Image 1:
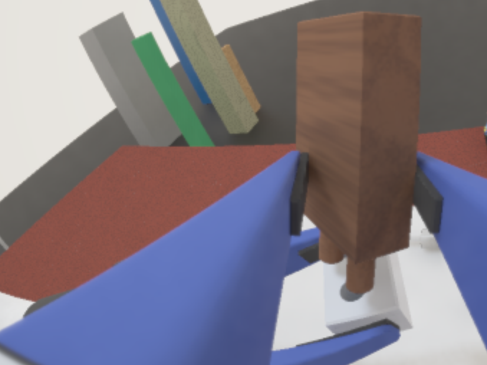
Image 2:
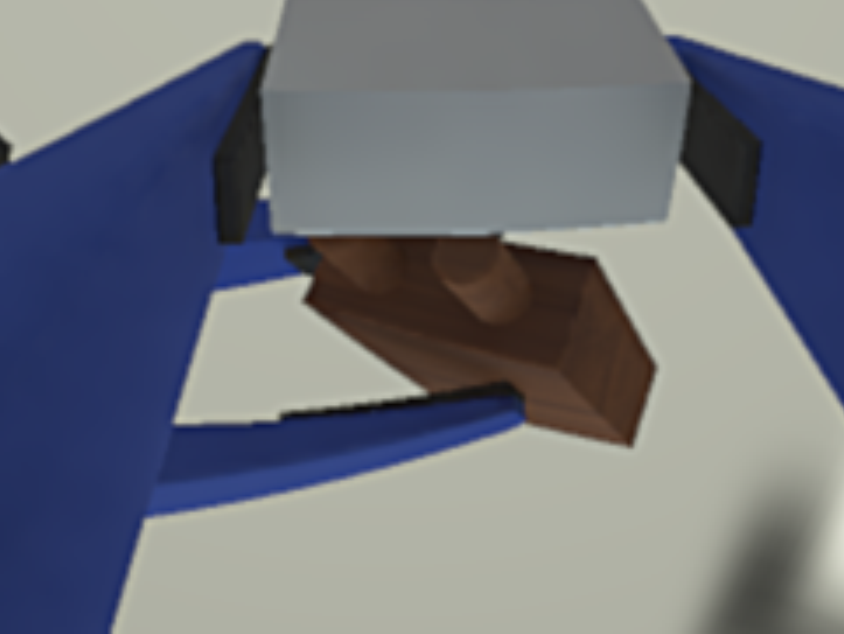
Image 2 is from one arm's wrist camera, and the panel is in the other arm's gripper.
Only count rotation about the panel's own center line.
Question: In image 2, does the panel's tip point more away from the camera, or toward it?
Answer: toward

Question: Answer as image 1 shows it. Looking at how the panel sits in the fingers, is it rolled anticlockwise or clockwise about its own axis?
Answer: anticlockwise
